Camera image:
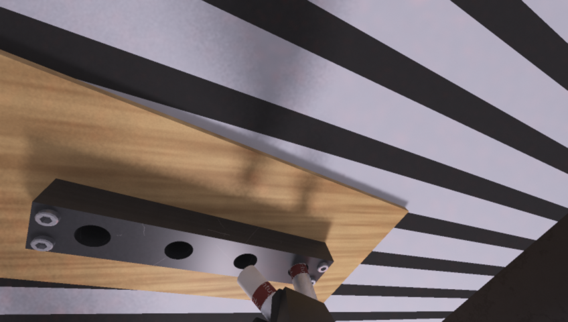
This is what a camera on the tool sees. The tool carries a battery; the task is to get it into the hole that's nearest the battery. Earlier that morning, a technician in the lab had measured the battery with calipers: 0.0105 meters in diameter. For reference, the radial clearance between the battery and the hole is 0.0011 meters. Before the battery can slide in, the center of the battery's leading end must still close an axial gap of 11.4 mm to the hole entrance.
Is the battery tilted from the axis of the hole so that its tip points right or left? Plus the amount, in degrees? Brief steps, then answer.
Tip at (245, 274)
10 mm back along its center line: (258, 288)
If it were straight, that would be at (247, 294)
The difference has a component of 11.6 px right
At about 2.26 px/mm, that's 11.6 / 2.26 = 5.1 mm
Its back end leans asin(5.1 / 10) = 31° that way, so its tip points left
=> Left, 31°

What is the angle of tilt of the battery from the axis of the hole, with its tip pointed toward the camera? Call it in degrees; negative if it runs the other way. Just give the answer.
0

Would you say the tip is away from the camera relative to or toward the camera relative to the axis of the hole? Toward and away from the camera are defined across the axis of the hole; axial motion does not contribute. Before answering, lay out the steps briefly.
Tip at (245, 274), hole at (245, 261)
Gap along the axis ≈ 11.4 mm
Pushed straight in, it lands at (243, 254)
Its miss has a component of 7.2 px toward the camera
Scale that way ≈ 1.23 px/mm
Offset = 7.2 / 1.23 = 5.9 mm
=> Toward

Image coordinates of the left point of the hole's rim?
(233, 263)

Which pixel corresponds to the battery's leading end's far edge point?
(246, 280)

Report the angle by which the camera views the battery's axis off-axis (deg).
61°

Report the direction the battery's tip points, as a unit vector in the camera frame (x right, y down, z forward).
[-0.69, -0.39, 0.61]

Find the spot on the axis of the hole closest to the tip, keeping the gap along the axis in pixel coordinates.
(247, 281)
